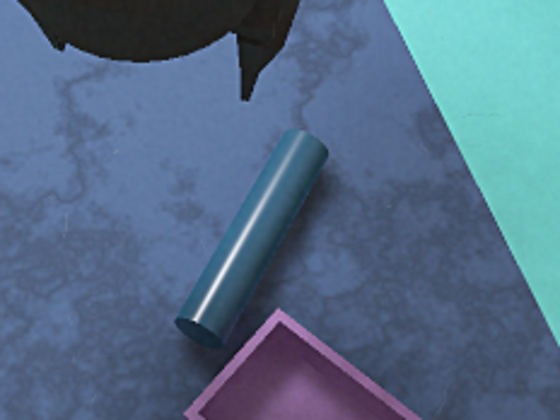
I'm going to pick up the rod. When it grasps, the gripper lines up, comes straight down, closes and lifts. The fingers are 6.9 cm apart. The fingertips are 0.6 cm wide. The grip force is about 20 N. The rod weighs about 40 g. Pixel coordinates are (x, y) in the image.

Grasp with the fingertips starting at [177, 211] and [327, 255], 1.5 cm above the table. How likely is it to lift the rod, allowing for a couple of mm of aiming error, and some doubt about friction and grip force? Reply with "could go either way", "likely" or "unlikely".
could go either way
